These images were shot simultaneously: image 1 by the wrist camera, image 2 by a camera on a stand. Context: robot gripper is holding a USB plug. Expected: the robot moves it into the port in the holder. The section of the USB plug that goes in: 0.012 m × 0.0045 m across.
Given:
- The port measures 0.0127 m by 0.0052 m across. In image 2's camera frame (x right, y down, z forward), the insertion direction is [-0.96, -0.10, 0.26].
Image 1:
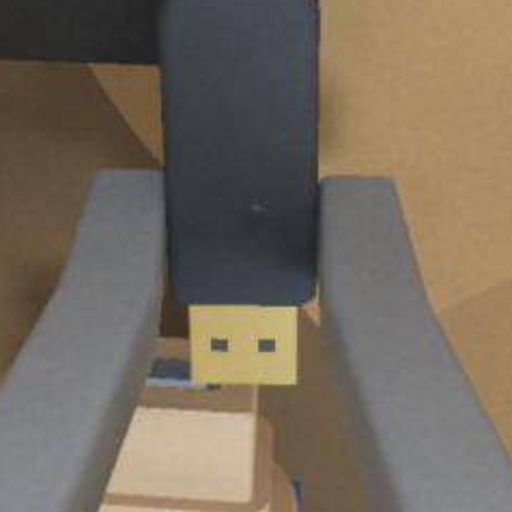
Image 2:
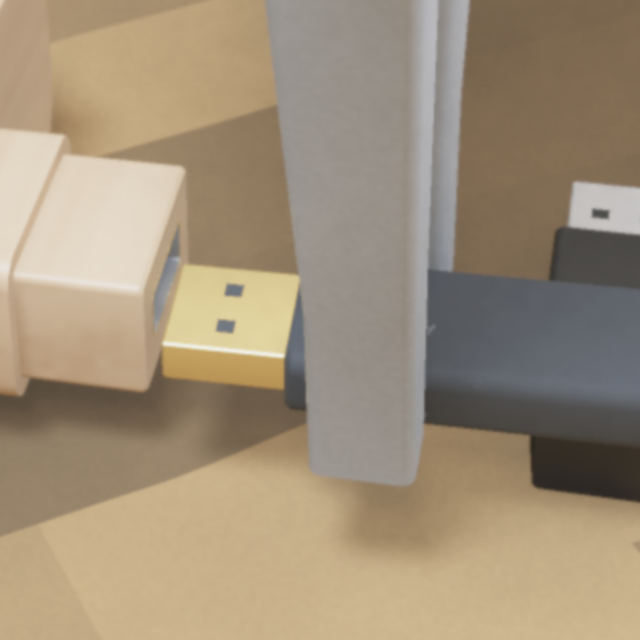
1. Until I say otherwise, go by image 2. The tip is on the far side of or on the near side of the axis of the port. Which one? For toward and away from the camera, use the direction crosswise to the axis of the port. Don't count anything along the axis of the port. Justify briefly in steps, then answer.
Image 2: tip at (172, 319), port at (166, 277)
Image 1: tip at (243, 372), port at (166, 372)
Let g be the gap along the axis, d the offset away from image 2's camera, and s the offset downward in image 2
s ≈ 4.1 mm
In image 2 it looks 1.0 mm out along the axis: 0.98 g + 0.18 d = 1.0
In image 1 it looks 8.9 mm across the axis (right is positive): -0.71 d + 0.71 s = 8.9
Solving: g = 2.6 mm, d = -8.4 mm
So: near side
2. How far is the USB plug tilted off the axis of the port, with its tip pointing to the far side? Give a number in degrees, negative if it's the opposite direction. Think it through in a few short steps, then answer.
If it were straight, the USB plug would be seen about 80° from end-on
It's seen about 81° from end-on
Its back end leans 81 - 80 = 1° to the far side, so its tip points to the near side
So: -1
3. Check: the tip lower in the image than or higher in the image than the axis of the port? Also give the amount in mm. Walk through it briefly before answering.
Tip at (172, 319), port at (166, 277)
Gap along the axis ≈ 2.6 mm
Pushed straight in, it lands at (146, 316)
Its miss has a component of 40.7 px toward the bottom of the picture
Scale that way ≈ 9.99 px/mm
Offset = 40.7 / 9.99 = 4.1 mm
So: 4.1 mm lower
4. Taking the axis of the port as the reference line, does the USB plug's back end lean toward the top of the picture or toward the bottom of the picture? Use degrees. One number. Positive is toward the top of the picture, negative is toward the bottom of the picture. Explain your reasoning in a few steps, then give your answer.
Tip at (172, 319)
30 mm back along its center line: (484, 351)
If it were straight, that would be at (483, 357)
The difference has a component of 6.1 px toward the top of the picture
At about 10.56 px/mm, that's 6.1 / 10.56 = 0.6 mm
Its back end leans asin(0.6 / 30) = 1° that way, so its tip points toward the bottom of the picture
So: +1
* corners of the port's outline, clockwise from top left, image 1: (114, 355), (221, 361), (219, 390), (109, 383)
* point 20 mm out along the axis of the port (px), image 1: (165, 231)
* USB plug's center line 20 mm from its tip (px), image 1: (241, 227)
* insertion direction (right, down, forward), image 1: [0.03, 0.86, 0.52]
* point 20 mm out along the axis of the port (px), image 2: (363, 300)
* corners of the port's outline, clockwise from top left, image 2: (178, 220), (180, 260), (154, 337), (152, 296)
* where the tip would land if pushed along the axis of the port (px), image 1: (243, 390)
